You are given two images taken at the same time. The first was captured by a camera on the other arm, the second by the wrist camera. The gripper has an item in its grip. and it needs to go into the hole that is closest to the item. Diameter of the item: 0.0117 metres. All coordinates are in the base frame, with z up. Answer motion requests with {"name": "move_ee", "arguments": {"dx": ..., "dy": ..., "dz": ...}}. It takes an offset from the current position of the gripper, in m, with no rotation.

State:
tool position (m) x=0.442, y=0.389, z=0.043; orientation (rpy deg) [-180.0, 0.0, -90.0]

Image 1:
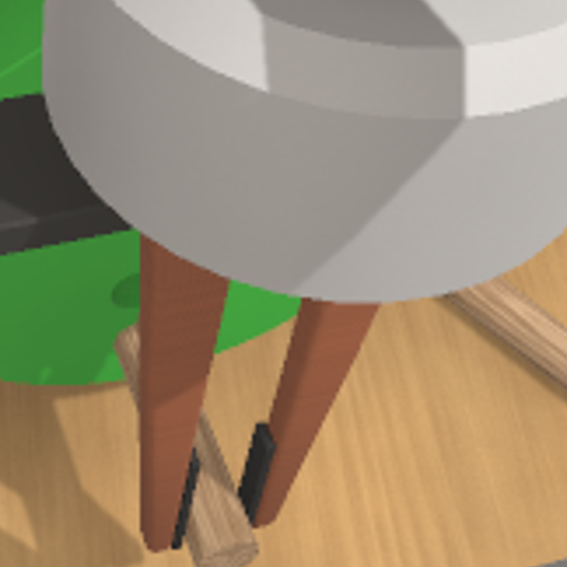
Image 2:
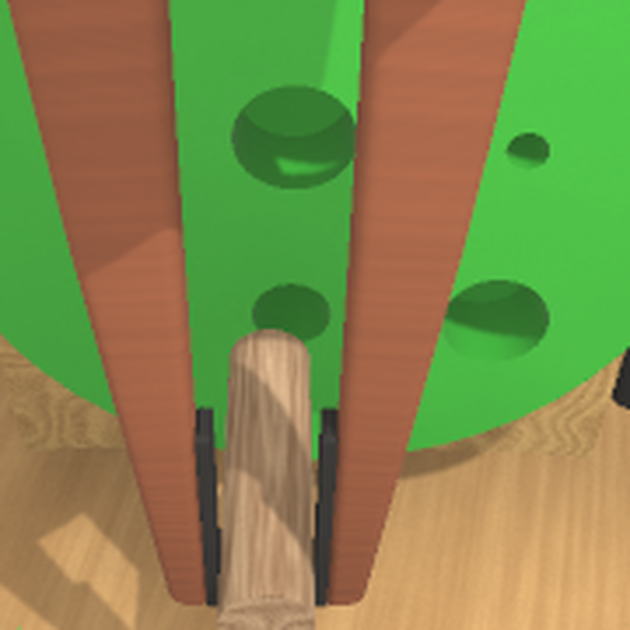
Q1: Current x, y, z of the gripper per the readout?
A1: x=0.442, y=0.389, z=0.043
